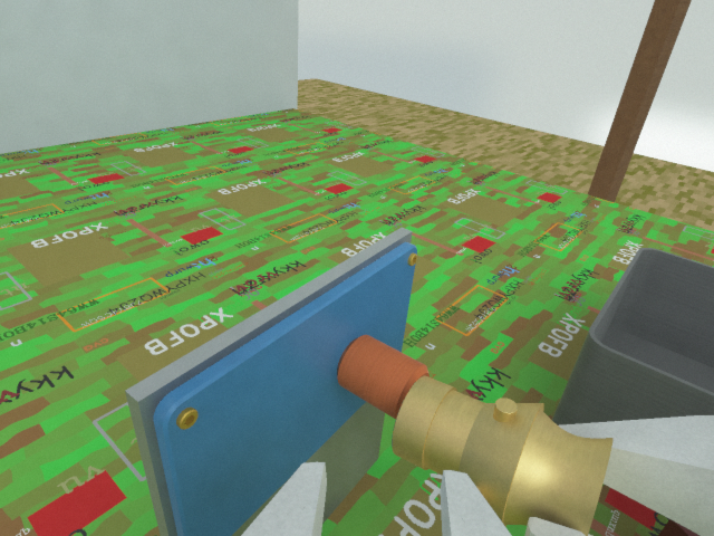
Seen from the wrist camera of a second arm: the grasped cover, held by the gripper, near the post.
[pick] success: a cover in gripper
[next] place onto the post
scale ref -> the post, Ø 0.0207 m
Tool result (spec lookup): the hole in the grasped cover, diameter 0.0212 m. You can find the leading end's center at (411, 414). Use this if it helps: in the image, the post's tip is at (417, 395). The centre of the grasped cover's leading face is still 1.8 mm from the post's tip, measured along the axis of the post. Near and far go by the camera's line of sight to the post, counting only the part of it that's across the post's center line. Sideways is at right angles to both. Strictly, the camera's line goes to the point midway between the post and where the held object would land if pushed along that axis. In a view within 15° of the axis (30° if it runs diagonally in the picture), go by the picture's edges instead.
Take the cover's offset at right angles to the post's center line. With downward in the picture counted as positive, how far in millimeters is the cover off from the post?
+6.4 mm

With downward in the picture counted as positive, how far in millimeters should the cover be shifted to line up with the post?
-6.4 mm
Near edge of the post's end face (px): (410, 391)
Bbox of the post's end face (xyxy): [403, 372, 429, 418]
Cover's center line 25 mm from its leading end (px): (485, 448)
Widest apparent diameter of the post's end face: 50 px
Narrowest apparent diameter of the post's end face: 14 px
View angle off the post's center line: 74 degrees
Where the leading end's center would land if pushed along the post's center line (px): (407, 412)
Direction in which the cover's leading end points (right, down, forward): [-0.83, -0.25, 0.49]
